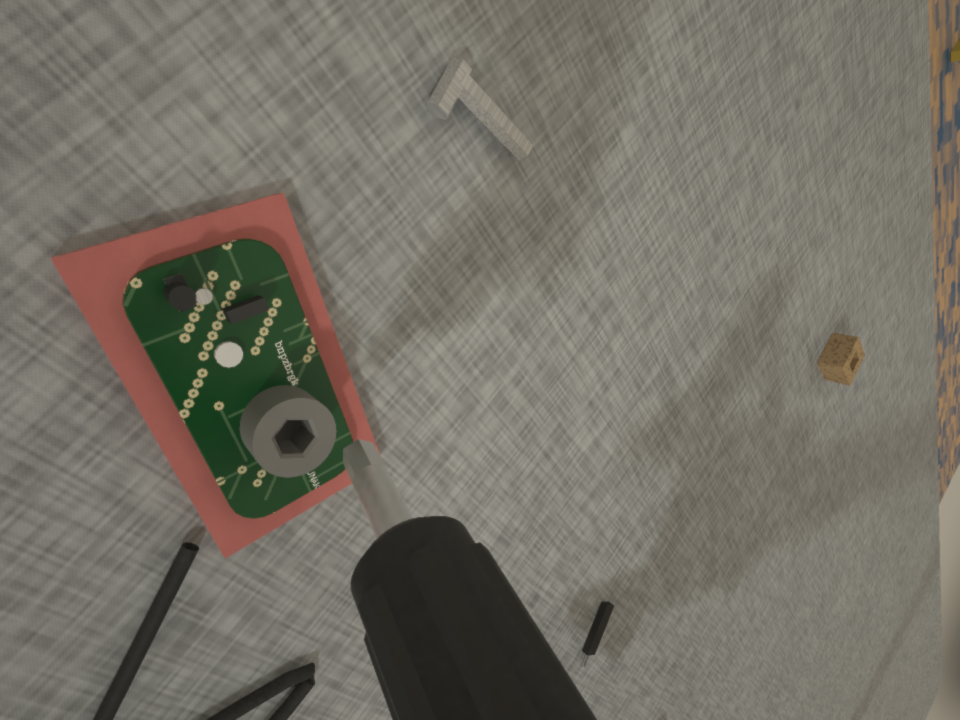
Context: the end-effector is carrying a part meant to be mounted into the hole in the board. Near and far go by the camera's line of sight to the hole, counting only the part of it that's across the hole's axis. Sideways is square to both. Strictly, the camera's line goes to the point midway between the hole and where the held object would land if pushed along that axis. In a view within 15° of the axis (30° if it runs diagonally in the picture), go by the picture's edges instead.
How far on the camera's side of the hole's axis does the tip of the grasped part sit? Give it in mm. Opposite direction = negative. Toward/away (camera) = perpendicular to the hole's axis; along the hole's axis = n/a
-13.1

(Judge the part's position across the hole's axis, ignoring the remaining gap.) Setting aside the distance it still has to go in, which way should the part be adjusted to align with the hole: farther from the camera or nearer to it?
Nearer

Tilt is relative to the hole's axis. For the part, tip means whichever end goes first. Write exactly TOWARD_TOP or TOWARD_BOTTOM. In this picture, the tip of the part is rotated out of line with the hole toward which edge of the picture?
TOWARD_TOP

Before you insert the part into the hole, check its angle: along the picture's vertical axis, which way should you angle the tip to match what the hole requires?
Down

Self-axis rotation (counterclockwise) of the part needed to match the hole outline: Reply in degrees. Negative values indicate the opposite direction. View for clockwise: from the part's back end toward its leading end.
15

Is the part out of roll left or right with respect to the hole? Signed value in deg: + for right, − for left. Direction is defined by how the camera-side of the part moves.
15
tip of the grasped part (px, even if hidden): (357, 451)
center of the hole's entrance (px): (296, 438)
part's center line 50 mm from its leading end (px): (445, 630)
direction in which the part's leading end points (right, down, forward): [-0.47, -0.50, 0.72]
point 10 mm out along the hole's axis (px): (312, 453)
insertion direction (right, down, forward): [-0.60, -0.23, 0.77]
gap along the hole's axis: 2.0 mm
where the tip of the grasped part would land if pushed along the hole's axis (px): (353, 448)
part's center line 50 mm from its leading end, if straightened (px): (481, 555)
